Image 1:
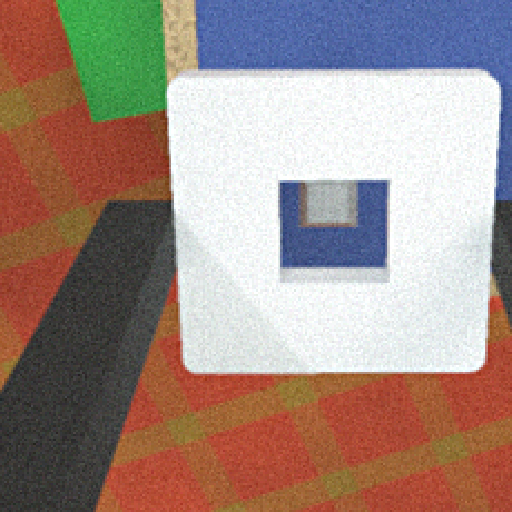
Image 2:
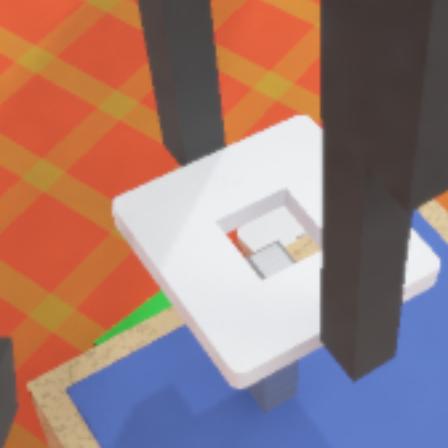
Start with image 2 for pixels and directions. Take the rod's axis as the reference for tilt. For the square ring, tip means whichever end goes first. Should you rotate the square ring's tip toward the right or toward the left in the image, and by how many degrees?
Toward the right, 3°
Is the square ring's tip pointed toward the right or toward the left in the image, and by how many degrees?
Toward the left, 3°
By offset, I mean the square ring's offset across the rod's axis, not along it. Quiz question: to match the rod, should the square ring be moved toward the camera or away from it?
Away from it
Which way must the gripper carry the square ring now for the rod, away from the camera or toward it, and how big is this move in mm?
Away from the camera, 1.0 mm.
